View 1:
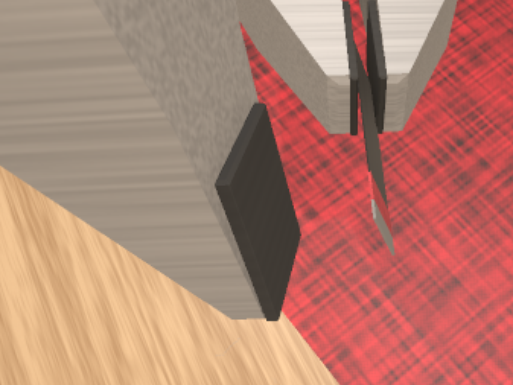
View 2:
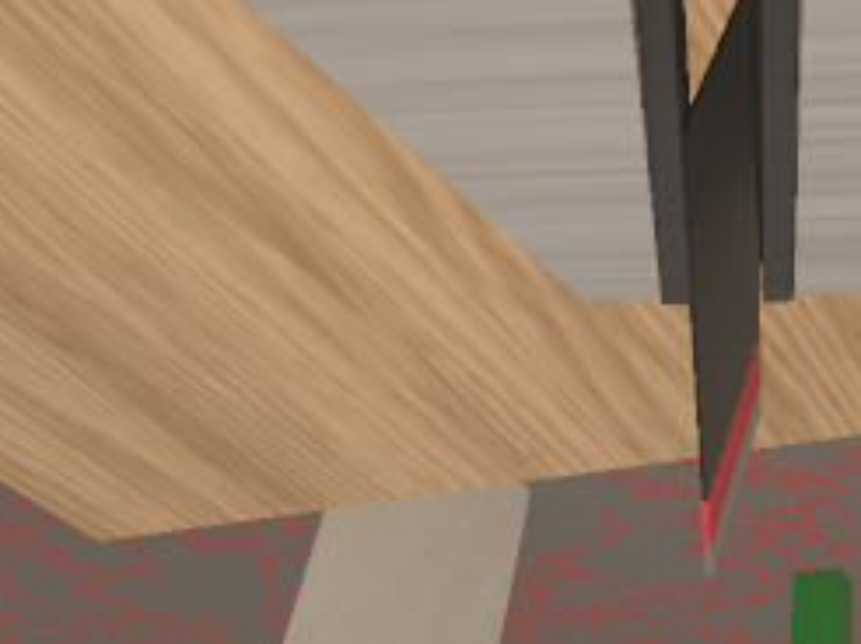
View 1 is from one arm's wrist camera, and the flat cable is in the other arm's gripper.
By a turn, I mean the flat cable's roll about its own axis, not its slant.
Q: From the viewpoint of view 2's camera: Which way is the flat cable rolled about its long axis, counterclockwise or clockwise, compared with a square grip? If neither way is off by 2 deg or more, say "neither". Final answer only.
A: clockwise
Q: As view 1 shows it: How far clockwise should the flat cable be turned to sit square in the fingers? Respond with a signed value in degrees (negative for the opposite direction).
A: 16
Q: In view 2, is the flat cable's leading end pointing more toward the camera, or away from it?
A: away
